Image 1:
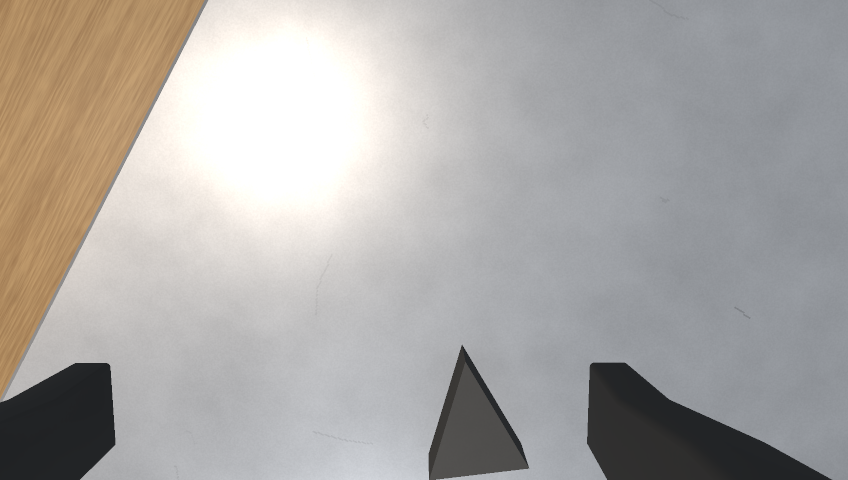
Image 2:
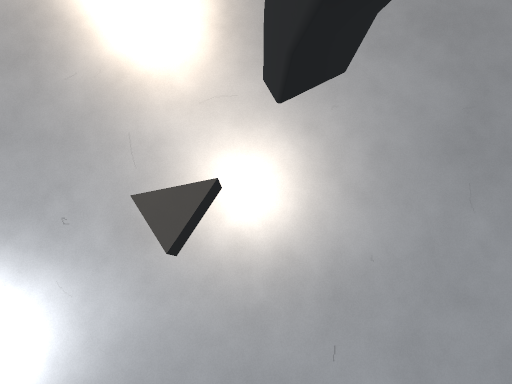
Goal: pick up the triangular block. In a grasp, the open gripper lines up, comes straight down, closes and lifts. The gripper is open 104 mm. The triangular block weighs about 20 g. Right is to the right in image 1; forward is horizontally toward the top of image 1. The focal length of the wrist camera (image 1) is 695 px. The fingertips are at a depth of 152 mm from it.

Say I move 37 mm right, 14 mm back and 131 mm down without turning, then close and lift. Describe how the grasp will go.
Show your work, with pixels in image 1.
Open fingertips: [348, 316] and [602, 316]
Their height above the table: 9 mm
Way in: clear.
Between the pads: nothing. They close 5 mm to the side of it.
Answer: The fingers miss it, and close on air.
